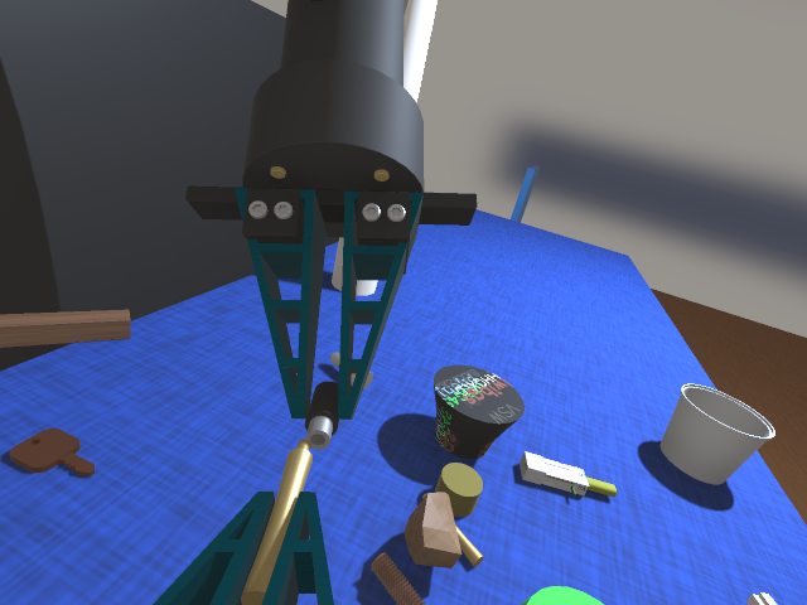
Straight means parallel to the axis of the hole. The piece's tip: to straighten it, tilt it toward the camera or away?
Away, by 2°.
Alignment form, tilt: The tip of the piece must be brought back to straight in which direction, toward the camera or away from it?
The tip must be brought back 2° away from the camera.
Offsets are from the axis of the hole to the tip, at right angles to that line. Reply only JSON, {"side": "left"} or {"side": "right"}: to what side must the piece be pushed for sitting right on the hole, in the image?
{"side": "right"}
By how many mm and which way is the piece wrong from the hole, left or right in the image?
3.5 mm left
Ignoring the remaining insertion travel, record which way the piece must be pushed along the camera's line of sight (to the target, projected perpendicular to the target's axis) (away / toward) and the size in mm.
Toward, 2.1 mm
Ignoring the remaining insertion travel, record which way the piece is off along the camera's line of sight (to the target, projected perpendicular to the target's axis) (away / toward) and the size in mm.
Away, 2.1 mm
